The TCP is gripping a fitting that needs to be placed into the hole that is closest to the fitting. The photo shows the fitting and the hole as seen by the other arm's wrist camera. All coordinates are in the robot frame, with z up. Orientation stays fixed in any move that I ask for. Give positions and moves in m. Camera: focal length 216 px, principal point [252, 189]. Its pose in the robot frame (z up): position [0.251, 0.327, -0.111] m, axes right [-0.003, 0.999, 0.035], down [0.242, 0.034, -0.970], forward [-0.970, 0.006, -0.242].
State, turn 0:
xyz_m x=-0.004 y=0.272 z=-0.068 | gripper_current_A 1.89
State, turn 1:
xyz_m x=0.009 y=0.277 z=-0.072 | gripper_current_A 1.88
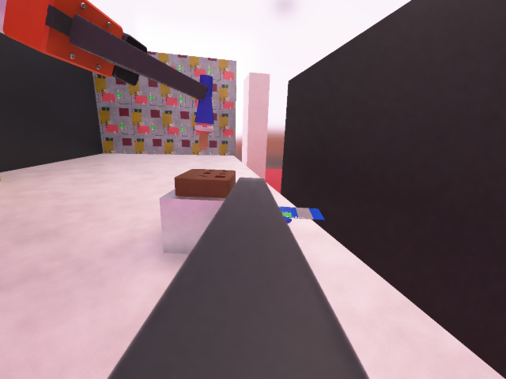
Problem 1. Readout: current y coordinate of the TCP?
0.277 m

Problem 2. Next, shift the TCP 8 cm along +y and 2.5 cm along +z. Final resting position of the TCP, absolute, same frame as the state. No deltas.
x=0.009 y=0.357 z=-0.047
